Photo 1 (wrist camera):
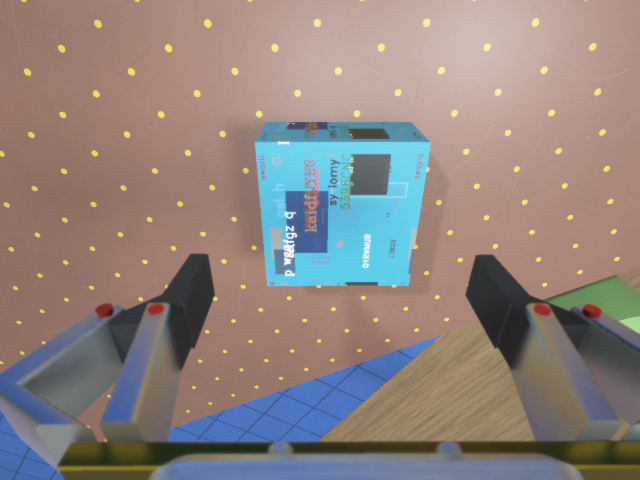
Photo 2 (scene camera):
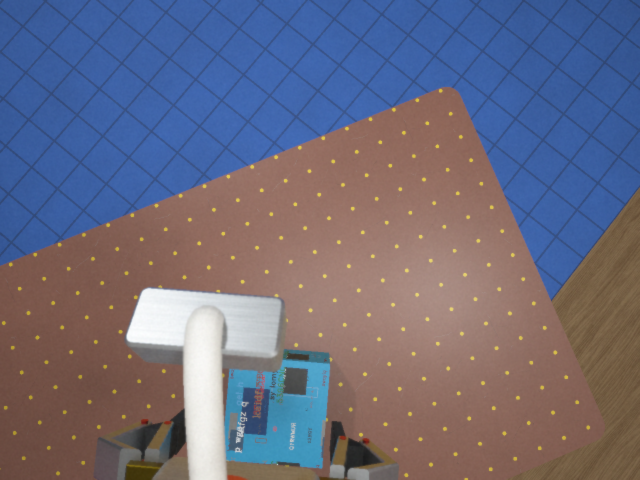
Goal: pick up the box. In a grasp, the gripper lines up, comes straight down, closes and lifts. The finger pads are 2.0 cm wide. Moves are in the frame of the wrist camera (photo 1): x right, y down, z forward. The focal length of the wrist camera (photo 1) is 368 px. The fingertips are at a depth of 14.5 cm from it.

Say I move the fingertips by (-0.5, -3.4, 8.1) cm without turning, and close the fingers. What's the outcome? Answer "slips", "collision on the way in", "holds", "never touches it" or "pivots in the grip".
collision on the way in

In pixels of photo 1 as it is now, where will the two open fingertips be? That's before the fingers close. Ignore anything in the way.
(242, 206) and (408, 206)

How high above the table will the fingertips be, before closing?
3.2 cm
